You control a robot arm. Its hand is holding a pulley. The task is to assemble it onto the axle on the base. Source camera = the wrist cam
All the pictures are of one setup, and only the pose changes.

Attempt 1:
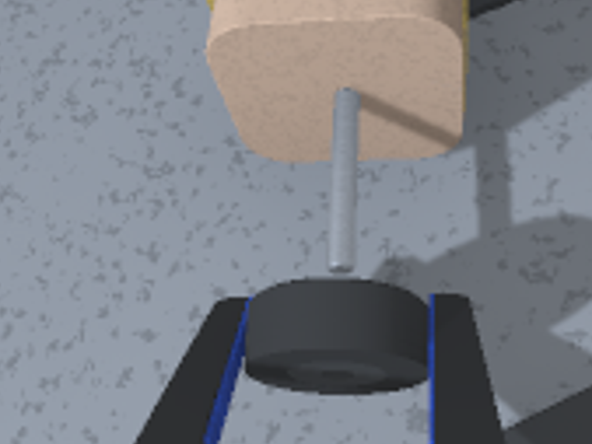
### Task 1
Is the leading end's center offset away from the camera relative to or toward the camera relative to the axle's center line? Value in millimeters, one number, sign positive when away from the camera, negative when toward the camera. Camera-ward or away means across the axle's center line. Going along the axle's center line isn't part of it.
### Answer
0
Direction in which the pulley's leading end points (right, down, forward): [-0.02, -0.92, 0.39]

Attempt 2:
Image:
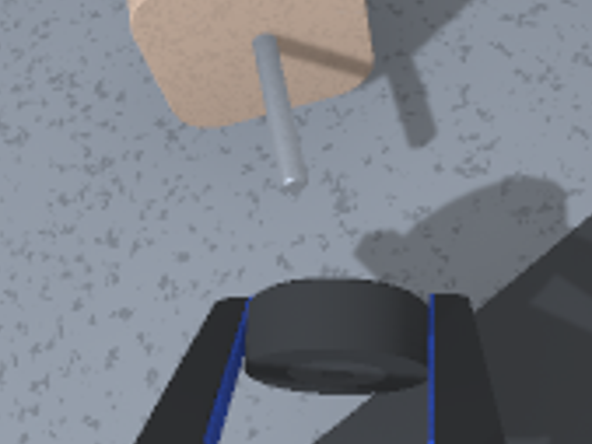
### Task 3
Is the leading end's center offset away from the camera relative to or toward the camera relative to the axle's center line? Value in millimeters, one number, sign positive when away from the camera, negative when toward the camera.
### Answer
-2
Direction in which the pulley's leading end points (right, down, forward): [-0.02, -0.92, 0.39]

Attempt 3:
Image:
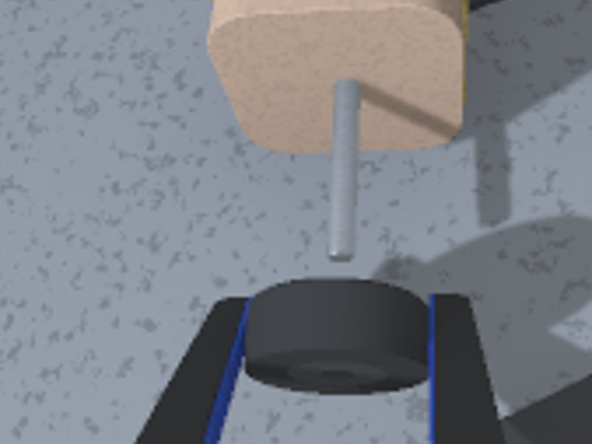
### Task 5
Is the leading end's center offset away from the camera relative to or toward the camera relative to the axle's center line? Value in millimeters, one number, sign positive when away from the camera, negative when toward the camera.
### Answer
0
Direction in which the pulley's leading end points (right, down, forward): [-0.02, -0.92, 0.39]

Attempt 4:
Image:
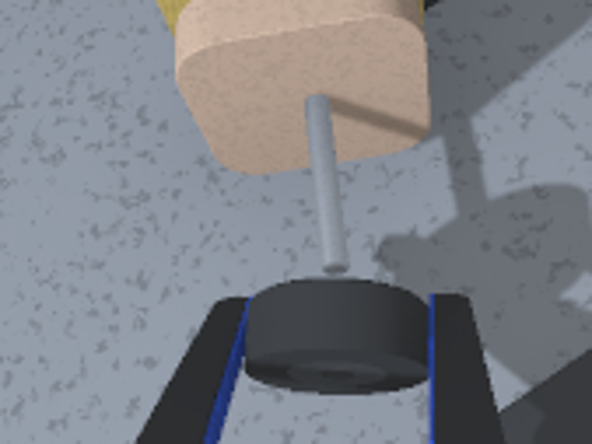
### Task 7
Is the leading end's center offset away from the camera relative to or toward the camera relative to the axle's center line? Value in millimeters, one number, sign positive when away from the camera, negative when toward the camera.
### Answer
-3
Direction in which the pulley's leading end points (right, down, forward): [-0.02, -0.92, 0.39]

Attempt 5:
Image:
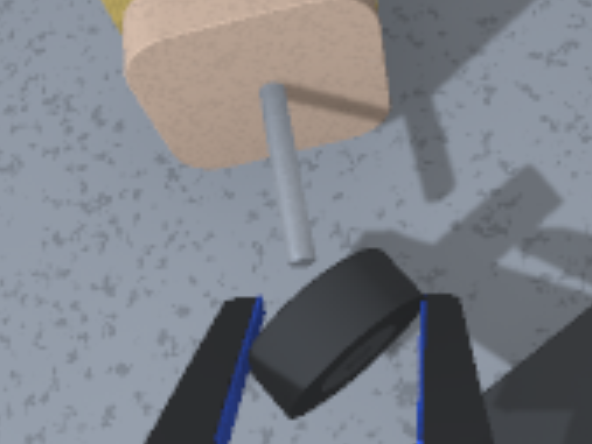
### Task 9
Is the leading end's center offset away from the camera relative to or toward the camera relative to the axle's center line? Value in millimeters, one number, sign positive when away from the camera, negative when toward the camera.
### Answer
2
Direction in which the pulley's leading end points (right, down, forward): [-0.68, -0.71, 0.18]

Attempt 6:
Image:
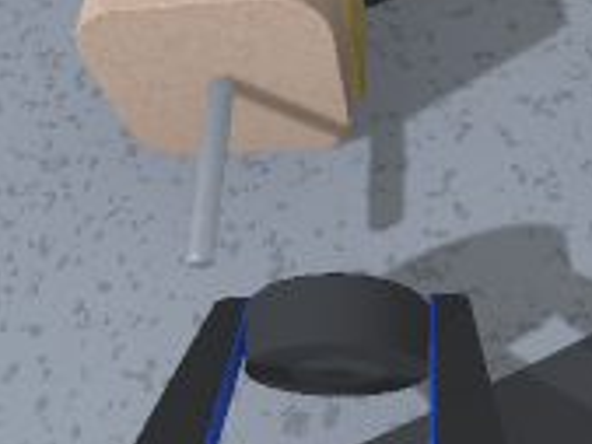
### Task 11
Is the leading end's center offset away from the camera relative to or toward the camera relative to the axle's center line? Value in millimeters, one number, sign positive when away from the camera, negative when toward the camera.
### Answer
4
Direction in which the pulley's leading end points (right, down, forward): [-0.04, -0.90, 0.42]
